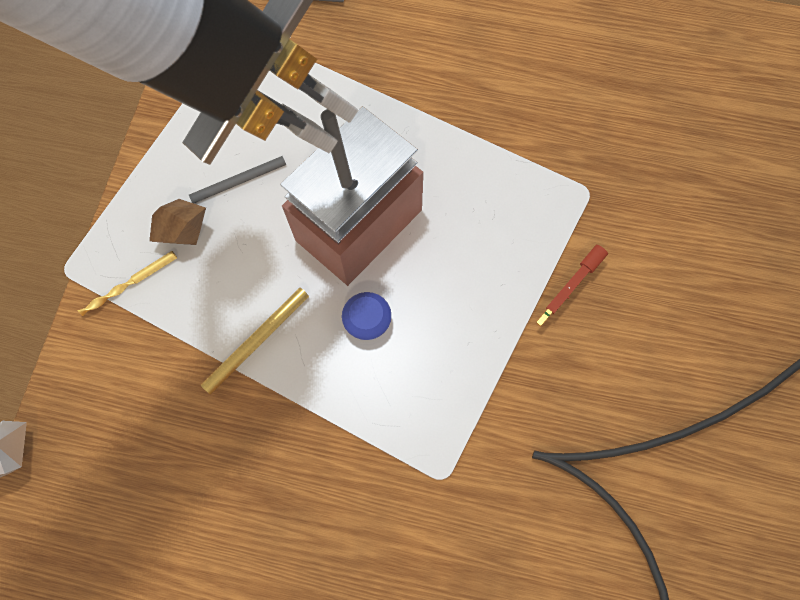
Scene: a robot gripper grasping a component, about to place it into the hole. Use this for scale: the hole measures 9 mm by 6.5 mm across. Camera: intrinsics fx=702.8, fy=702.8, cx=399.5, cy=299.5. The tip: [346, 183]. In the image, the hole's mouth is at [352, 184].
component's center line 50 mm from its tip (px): [335, 143]
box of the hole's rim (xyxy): [346, 179, 358, 190]
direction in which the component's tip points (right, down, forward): [0.06, 0.30, 0.95]
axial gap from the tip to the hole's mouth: 8.0 mm
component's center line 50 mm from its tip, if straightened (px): [339, 143]
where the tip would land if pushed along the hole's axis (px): [348, 189]
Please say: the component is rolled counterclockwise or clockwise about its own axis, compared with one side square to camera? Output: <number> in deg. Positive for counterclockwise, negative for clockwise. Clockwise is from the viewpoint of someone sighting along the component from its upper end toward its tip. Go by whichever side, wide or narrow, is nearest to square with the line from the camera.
22
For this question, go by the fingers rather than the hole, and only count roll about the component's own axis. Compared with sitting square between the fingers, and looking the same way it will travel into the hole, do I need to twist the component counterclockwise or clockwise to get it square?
counterclockwise
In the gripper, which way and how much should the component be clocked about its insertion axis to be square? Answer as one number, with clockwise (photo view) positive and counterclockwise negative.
-12°
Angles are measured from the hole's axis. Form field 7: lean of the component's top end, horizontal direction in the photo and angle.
Left, 3°
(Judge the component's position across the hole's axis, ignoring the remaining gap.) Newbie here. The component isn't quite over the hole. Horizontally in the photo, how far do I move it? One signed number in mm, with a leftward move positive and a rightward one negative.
-3.4 mm
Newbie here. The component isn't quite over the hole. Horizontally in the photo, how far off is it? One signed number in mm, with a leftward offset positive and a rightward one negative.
+3.4 mm
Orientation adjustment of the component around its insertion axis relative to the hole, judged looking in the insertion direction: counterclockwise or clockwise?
counterclockwise
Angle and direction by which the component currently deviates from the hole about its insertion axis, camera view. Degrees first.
11° clockwise
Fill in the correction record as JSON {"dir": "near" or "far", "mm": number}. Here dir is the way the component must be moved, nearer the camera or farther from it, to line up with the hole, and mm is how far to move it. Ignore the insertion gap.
{"dir": "far", "mm": 2.8}
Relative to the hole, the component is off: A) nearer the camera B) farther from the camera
A
